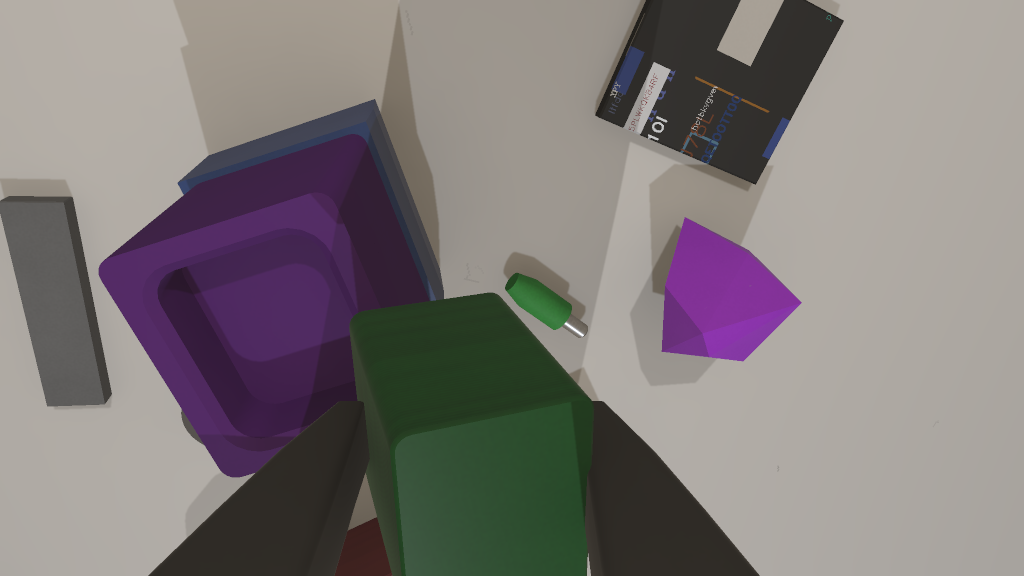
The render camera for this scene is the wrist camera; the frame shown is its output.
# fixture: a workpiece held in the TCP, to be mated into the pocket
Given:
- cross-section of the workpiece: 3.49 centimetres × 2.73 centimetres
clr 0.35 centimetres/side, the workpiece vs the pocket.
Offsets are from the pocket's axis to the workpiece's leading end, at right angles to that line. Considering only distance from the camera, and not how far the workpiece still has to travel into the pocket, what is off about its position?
It is too close to the camera
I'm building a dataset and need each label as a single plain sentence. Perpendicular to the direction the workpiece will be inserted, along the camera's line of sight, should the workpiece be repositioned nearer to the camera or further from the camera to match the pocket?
It should be repositioned further from the camera.
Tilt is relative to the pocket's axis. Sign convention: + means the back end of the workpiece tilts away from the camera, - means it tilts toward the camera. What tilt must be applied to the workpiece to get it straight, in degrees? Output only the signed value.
+7
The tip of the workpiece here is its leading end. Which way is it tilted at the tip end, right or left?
left
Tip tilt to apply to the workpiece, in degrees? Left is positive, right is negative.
-14°
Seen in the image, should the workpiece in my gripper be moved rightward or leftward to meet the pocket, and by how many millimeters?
Leftward, 31.0 mm
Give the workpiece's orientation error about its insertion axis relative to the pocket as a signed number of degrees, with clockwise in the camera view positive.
17°
